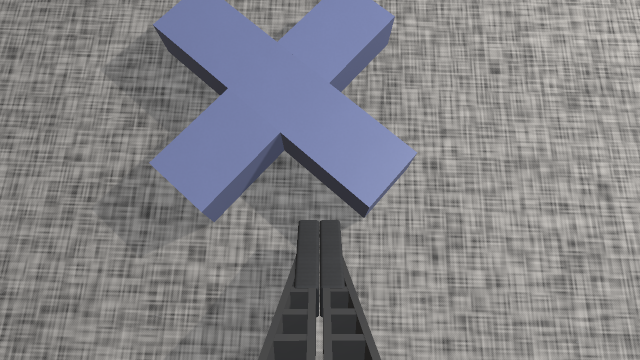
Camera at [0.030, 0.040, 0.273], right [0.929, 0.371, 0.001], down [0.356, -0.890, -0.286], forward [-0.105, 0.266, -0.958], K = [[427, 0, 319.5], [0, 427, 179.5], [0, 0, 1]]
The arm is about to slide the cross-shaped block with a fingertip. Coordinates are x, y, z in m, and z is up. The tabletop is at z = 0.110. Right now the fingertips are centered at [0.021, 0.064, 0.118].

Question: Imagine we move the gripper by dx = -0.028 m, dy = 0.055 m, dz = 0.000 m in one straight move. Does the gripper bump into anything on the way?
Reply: Yes.

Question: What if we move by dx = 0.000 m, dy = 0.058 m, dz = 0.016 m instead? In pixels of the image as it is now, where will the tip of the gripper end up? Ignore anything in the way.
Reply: [378, 78]

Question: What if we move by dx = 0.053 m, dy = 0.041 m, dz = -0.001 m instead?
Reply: [488, 185]

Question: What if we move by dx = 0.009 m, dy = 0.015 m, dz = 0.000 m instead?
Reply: [357, 206]
